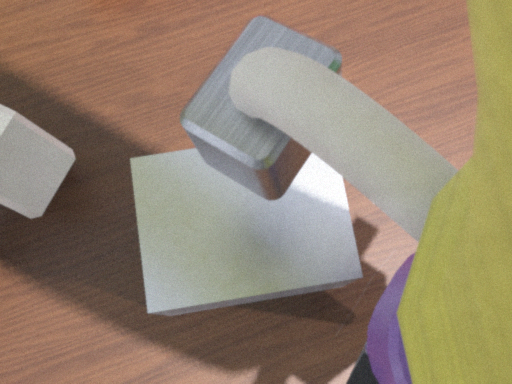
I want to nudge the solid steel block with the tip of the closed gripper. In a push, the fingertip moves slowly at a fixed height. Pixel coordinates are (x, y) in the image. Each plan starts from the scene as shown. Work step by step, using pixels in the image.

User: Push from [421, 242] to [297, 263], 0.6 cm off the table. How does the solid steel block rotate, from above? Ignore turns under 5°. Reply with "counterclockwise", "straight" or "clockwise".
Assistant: Center of mass: [245, 228]
Looking along the push, its line passes 1.7 cm left of the center of mass.
Pushing on the left turns it clockwise.
Answer: clockwise

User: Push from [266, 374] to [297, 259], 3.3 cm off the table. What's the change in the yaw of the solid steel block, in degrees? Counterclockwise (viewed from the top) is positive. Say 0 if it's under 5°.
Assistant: Center of mass: [245, 228]
Looking along the push, its line passes 2.6 cm right of the center of mass.
Pushing on the right turns it counterclockwise.
Answer: 28
